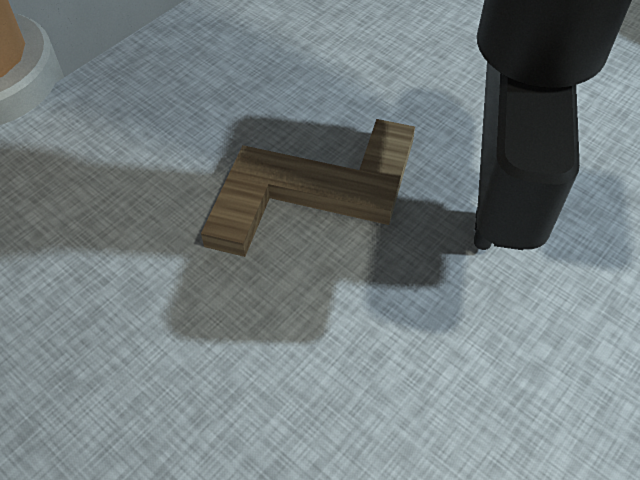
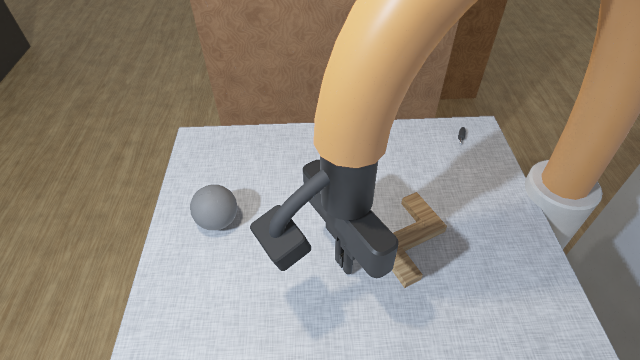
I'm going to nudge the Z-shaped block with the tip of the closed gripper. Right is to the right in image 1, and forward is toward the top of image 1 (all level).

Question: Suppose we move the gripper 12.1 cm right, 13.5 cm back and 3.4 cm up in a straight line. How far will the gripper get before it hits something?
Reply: All the way
